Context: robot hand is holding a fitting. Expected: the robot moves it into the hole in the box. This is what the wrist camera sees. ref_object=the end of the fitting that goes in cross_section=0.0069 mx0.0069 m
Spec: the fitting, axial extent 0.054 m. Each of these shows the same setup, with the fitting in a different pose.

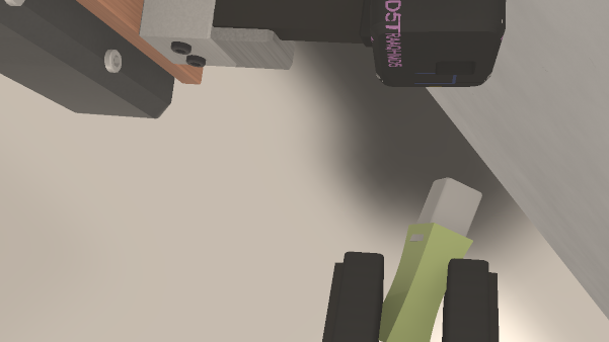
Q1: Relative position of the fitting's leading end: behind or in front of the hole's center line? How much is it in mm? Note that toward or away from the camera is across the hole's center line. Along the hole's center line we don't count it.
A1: 9.7 mm in front
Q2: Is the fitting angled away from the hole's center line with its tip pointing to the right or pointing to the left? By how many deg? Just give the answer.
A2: 21° right
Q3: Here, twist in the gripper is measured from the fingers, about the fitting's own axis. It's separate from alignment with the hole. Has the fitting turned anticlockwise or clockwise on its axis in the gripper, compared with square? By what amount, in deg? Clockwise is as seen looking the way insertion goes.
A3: 21° clockwise
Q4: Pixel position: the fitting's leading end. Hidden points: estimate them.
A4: (458, 186)
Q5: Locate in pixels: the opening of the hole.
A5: (455, 68)
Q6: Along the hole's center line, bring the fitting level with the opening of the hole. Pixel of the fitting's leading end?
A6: (460, 48)
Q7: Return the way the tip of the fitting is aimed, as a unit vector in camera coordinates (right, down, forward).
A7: [0.38, -0.93, 0.05]

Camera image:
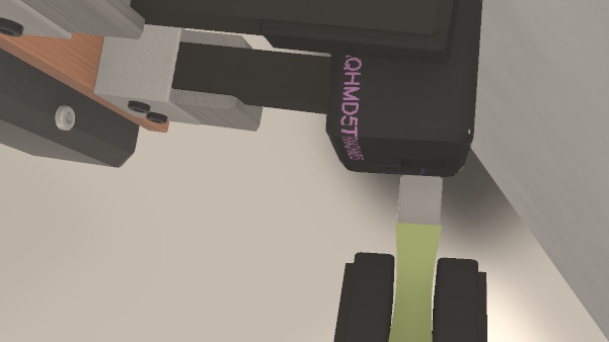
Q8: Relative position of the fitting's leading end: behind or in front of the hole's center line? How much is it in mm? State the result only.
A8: 0.0 mm
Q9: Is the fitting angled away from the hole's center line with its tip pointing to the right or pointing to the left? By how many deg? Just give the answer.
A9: 0°
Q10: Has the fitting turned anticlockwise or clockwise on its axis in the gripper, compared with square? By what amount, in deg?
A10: 0°
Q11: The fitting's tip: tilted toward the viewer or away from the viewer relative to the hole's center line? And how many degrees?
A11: 0°
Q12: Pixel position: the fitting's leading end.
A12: (421, 179)
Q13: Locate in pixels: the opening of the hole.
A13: (422, 164)
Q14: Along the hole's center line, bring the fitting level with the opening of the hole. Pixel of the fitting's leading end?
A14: (422, 164)
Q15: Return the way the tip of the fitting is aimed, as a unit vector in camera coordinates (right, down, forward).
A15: [0.07, -1.00, 0.04]

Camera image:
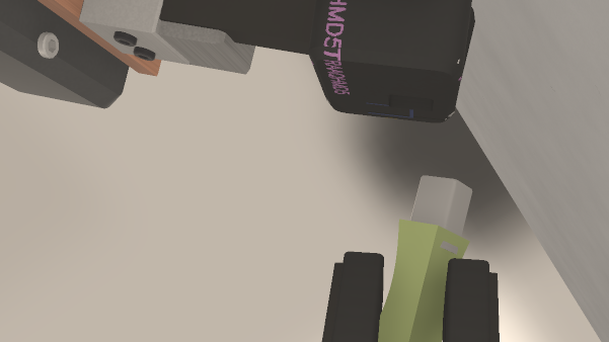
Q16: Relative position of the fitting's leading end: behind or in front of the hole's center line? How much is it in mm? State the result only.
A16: 6.2 mm behind
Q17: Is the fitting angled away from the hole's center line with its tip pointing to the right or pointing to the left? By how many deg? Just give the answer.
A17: 7° right
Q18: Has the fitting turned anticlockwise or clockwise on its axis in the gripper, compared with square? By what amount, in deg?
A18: 30° anticlockwise
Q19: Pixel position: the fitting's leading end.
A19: (447, 182)
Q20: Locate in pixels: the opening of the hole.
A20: (410, 103)
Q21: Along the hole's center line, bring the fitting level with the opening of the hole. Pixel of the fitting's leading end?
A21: (455, 118)
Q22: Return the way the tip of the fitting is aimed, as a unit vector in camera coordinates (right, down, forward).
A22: [0.25, -0.97, 0.03]

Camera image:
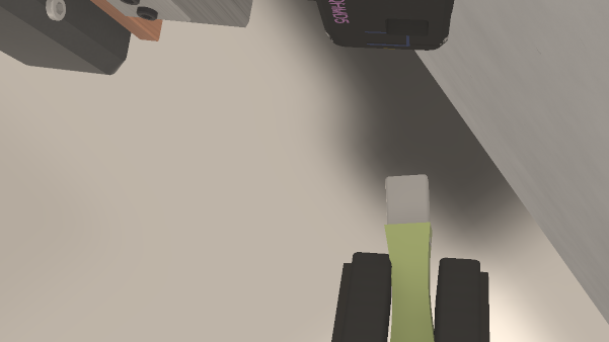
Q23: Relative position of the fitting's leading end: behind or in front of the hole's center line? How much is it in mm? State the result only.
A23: 0.0 mm
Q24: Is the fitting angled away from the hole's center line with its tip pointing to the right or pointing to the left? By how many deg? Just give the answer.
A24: 6° left
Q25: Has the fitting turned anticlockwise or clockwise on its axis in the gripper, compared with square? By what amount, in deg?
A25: 3° anticlockwise
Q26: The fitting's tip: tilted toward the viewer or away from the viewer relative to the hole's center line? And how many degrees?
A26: 1° away
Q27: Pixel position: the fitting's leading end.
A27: (407, 179)
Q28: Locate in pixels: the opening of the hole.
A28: (406, 27)
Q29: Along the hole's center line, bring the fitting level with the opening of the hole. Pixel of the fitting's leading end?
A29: (417, 28)
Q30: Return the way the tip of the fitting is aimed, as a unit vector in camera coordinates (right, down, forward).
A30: [-0.04, -1.00, 0.06]

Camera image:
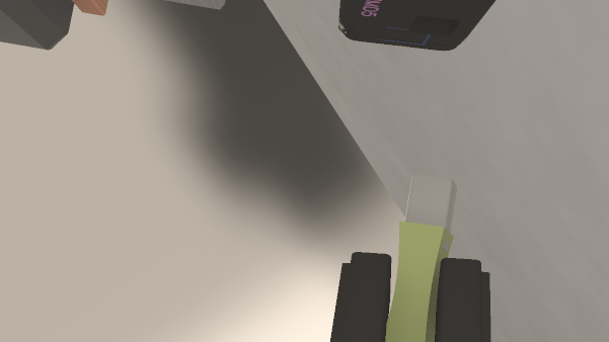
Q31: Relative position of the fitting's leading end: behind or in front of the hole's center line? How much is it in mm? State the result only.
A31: 5.2 mm behind
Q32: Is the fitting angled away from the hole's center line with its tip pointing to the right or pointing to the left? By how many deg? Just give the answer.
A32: 5° right
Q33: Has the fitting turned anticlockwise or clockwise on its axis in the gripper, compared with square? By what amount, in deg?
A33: 10° anticlockwise
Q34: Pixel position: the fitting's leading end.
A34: (435, 180)
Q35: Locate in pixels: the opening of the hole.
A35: (433, 26)
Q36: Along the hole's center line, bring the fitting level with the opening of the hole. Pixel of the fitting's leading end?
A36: (444, 38)
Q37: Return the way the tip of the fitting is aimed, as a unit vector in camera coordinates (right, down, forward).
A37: [0.16, -0.99, 0.03]

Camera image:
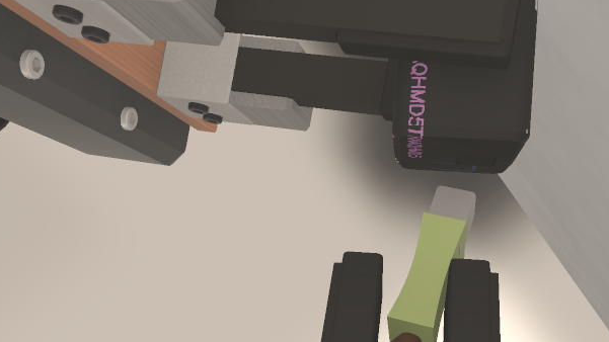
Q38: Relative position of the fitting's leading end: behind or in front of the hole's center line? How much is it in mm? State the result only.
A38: 2.5 mm in front
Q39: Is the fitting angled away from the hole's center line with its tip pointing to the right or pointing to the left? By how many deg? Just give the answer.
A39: 11° right
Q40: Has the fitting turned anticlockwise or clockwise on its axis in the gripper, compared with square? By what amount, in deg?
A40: 3° anticlockwise
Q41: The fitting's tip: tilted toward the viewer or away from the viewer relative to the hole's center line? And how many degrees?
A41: 28° away
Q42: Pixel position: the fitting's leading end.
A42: (456, 200)
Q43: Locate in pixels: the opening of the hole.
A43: (475, 161)
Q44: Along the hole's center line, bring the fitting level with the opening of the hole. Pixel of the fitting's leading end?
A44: (459, 158)
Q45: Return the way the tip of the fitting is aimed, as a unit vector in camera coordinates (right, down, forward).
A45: [0.32, -0.82, 0.47]

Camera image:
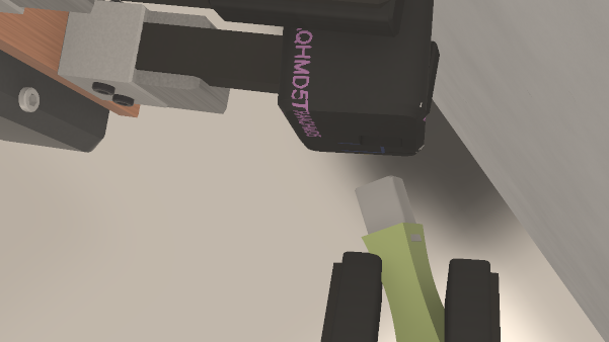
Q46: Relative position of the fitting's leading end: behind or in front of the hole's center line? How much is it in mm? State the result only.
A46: 1.5 mm behind
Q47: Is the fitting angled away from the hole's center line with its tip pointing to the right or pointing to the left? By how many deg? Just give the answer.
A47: 21° left
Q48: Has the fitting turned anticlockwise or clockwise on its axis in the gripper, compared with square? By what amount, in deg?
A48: 17° anticlockwise
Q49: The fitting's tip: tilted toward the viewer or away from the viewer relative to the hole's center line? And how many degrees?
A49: 1° away
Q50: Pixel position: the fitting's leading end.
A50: (378, 183)
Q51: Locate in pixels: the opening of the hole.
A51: (380, 141)
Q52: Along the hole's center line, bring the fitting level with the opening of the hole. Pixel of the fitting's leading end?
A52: (381, 143)
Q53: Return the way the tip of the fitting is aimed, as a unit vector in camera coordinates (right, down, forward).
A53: [-0.29, -0.95, 0.06]
